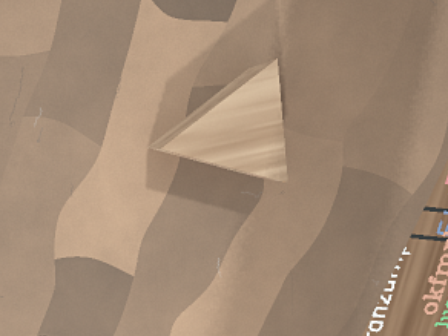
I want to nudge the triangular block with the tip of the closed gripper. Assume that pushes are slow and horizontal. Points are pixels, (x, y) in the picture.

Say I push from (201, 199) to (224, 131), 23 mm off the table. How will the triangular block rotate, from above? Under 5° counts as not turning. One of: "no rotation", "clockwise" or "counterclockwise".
clockwise
